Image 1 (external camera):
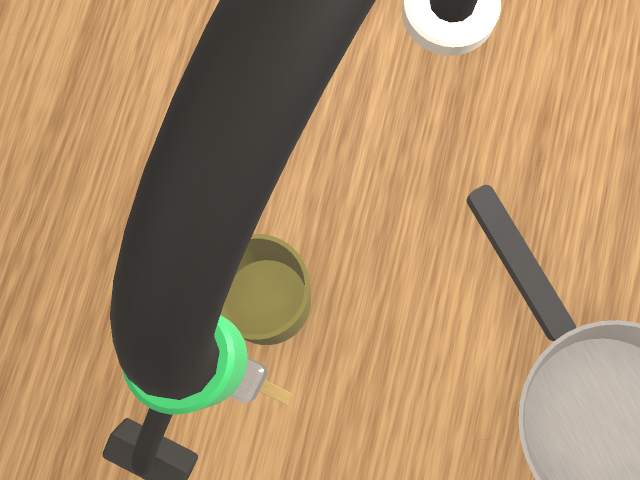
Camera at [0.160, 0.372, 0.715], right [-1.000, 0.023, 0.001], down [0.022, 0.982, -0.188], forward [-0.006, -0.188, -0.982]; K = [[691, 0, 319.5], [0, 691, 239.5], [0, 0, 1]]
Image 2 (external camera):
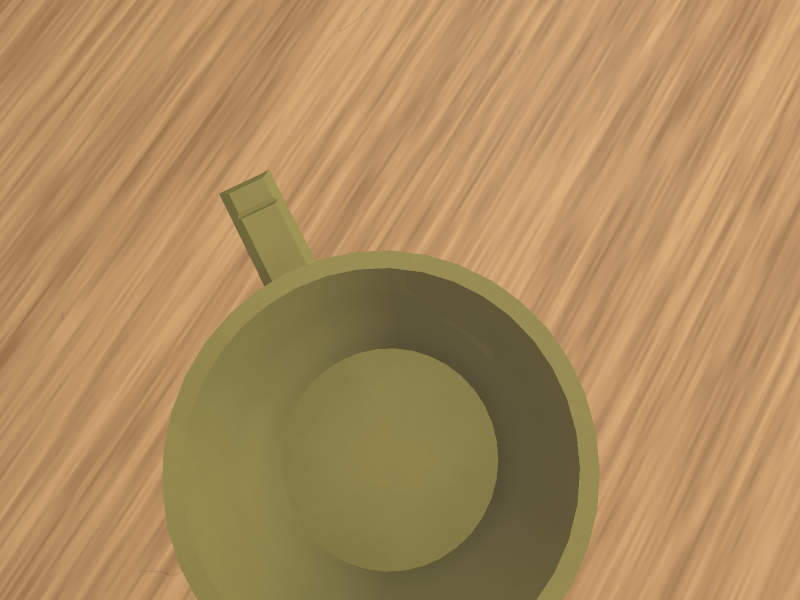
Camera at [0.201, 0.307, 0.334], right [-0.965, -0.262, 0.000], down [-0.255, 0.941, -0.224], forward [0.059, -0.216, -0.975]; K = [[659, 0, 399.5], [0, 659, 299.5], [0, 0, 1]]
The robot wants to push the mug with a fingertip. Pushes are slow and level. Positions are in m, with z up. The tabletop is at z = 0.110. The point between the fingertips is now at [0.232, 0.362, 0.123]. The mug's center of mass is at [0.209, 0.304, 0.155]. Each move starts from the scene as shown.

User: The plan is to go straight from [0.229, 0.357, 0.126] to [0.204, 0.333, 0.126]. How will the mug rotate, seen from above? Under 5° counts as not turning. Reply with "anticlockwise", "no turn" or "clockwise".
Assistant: anticlockwise

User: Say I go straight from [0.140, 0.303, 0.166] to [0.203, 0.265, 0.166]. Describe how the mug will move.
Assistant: It slides, and turns counterclockwise by about 25° (seen from above).
